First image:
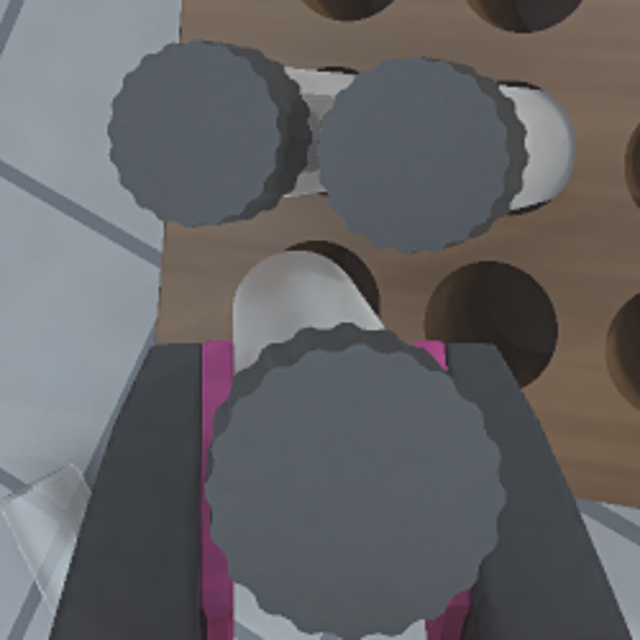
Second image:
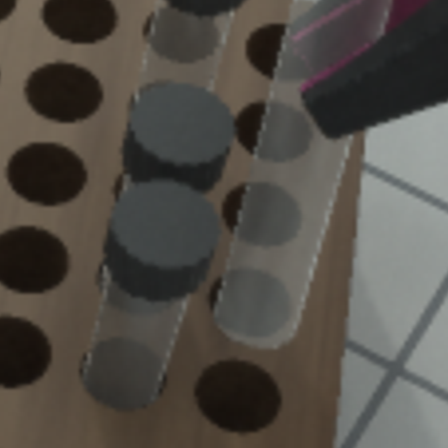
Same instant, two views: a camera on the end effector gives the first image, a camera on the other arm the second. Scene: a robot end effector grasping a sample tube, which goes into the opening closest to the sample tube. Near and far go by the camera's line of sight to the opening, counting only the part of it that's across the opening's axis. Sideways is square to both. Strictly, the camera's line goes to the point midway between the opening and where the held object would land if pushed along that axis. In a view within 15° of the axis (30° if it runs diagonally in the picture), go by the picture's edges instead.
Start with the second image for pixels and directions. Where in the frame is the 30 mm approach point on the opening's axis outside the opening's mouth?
(279, 293)
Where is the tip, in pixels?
(253, 327)
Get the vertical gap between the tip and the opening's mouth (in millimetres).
16 mm
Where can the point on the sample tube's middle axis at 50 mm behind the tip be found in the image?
(331, 41)
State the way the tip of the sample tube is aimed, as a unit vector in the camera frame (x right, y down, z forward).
[-0.09, 0.75, 0.65]
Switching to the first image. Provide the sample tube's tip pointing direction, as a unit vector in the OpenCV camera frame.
[0.00, -0.06, 1.00]
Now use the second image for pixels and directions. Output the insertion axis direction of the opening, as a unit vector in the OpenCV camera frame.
[-0.04, 0.47, 0.88]
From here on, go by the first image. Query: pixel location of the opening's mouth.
(318, 304)
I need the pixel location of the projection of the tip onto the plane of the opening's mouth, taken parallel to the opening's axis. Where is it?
(342, 296)
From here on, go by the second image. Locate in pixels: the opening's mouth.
(238, 395)
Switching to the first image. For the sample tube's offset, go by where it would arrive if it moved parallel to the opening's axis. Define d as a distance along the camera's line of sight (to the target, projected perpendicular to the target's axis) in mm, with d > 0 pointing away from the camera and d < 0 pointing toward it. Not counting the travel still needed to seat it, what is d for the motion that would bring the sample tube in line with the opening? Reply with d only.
3
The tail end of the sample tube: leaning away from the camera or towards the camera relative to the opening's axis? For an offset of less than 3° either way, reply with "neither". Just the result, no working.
towards
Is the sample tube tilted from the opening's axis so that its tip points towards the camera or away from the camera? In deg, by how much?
away, 20°
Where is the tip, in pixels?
(296, 313)
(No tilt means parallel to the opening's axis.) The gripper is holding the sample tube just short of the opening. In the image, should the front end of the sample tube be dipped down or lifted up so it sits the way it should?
down
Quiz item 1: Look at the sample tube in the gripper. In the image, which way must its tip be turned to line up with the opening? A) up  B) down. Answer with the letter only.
B
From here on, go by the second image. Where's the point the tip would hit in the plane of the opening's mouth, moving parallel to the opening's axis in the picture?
(232, 381)
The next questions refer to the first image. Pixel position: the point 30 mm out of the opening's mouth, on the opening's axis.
(222, 338)
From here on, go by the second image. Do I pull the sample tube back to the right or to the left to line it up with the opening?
right
